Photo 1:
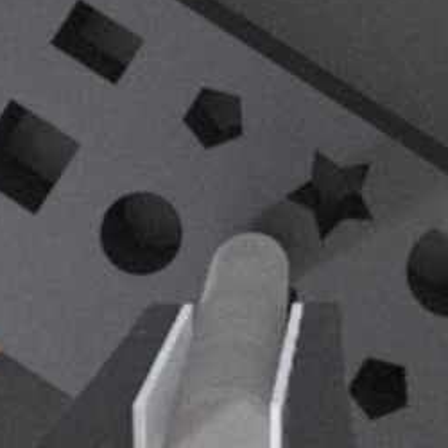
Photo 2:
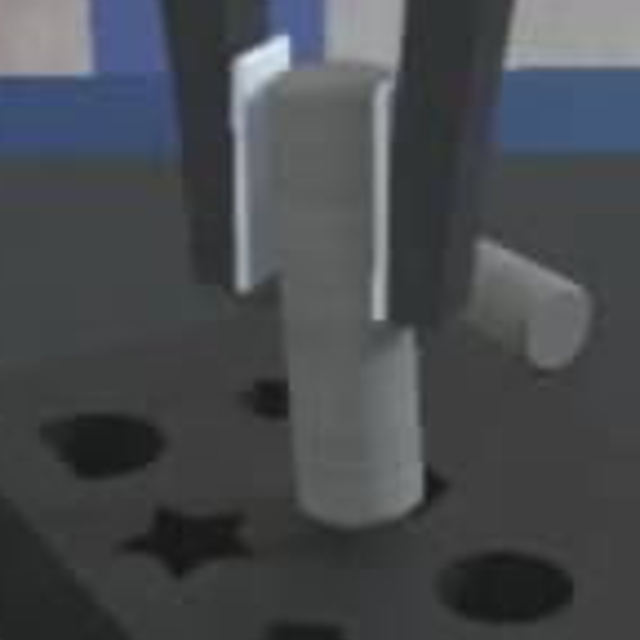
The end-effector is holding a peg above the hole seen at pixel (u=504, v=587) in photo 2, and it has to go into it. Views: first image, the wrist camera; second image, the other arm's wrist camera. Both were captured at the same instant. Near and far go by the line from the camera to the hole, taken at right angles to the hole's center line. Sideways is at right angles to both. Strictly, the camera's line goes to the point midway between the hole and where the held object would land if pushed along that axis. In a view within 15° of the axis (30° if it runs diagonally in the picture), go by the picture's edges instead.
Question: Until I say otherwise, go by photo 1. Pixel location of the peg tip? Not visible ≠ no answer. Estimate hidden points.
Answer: (250, 269)
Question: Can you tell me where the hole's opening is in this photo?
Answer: (141, 233)
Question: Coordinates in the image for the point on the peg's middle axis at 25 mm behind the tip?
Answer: (239, 335)
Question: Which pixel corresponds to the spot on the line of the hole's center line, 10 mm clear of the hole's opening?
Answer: (125, 252)
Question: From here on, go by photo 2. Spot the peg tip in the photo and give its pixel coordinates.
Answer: (361, 502)
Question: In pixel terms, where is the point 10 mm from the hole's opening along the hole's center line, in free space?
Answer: (507, 514)
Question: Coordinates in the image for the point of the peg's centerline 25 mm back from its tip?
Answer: (347, 313)
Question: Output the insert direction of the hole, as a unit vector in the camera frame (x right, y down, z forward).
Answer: [0.00, 0.83, 0.56]
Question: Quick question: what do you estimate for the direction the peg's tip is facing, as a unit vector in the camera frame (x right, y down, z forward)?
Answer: [0.07, 0.86, 0.50]
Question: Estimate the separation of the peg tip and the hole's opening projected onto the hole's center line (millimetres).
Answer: 3
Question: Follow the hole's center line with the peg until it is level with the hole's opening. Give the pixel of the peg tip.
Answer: (361, 520)
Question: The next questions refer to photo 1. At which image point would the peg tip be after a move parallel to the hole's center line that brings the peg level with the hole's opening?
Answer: (252, 263)
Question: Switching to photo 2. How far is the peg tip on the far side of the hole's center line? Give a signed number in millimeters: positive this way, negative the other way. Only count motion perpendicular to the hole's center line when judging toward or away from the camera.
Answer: +15
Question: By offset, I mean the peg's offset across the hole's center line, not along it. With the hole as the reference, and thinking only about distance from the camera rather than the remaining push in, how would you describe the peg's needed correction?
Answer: Closer to the camera
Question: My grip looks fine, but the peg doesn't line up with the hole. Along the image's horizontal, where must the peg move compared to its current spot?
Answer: To the right of it.
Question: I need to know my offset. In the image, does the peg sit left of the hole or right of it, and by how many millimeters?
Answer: Left of it, 18 mm
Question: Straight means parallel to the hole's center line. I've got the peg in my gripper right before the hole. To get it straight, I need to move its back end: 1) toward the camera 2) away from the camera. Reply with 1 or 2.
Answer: 1
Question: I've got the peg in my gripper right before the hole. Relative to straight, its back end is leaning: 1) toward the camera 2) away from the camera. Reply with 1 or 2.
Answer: 2
